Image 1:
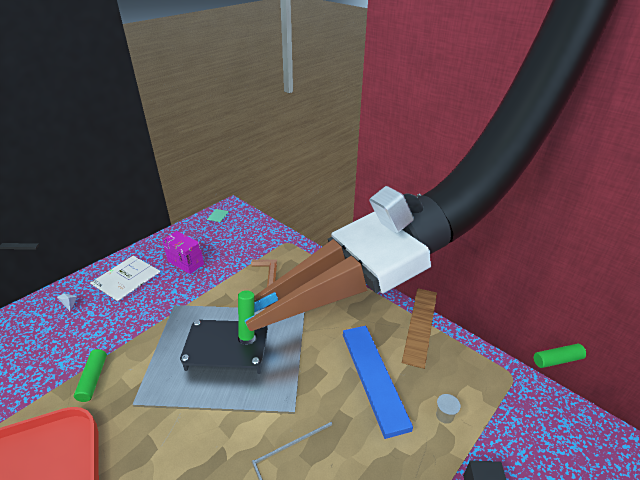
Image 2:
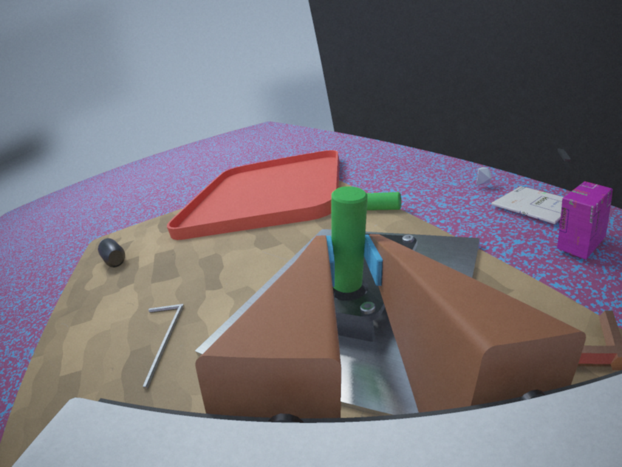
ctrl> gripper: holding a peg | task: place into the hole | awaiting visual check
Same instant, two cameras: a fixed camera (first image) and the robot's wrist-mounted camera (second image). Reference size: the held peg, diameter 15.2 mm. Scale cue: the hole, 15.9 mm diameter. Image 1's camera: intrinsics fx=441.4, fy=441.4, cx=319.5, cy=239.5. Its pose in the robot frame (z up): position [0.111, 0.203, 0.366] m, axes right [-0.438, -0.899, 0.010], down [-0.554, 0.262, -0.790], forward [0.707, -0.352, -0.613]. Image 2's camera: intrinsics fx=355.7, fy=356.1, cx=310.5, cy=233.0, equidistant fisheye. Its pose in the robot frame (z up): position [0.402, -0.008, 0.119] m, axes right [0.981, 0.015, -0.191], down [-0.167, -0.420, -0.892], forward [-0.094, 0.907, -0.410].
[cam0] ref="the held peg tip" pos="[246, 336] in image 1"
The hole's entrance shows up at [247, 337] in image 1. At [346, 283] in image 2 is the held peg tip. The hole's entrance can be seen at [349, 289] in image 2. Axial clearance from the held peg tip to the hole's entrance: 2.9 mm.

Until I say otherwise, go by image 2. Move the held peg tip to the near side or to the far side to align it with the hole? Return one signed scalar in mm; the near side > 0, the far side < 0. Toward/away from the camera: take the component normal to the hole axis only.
+1.1
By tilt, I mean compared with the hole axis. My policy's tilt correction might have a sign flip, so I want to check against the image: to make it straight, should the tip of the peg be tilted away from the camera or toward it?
The tip should be tilted toward the camera.
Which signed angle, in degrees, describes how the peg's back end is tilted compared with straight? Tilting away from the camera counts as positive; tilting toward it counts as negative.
-8°
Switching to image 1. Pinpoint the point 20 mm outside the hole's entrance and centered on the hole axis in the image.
[245, 323]
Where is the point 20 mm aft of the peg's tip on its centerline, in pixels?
[246, 319]
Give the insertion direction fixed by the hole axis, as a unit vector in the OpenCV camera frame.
[-0.01, 0.79, 0.61]
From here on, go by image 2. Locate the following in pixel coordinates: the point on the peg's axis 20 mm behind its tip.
[347, 250]
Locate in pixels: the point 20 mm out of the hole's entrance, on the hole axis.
[343, 254]
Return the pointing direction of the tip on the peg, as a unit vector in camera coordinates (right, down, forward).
[0.03, 0.84, 0.54]
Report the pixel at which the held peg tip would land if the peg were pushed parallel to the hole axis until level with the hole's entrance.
[347, 288]
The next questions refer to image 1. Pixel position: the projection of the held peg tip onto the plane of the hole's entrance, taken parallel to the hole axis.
[246, 338]
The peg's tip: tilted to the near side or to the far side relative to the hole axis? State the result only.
Near side
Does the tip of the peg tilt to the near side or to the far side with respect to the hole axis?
Near side
